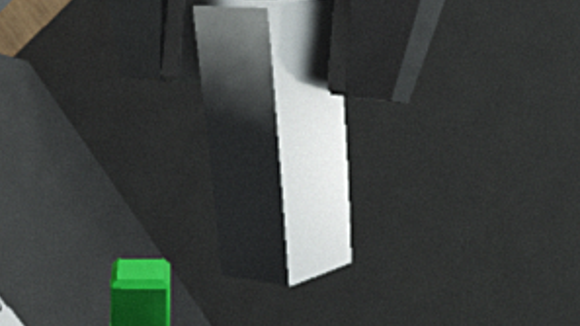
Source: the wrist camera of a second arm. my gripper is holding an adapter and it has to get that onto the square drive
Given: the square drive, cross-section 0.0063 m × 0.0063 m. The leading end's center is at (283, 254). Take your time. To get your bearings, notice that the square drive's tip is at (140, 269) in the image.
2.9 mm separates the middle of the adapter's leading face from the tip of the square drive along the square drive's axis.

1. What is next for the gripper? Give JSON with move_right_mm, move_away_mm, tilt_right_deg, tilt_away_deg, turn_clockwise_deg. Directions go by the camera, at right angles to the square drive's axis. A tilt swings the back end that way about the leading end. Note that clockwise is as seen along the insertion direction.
{"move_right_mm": -15.2, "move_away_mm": 1.5, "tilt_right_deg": 7, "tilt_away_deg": 1, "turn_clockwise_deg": -31}
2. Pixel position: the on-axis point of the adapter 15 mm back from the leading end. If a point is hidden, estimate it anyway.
(272, 119)
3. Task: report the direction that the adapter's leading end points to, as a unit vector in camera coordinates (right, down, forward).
[0.12, 0.92, 0.38]
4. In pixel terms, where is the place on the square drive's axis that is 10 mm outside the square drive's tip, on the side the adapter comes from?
(140, 183)
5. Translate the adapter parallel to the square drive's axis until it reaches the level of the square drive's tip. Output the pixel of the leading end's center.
(281, 279)
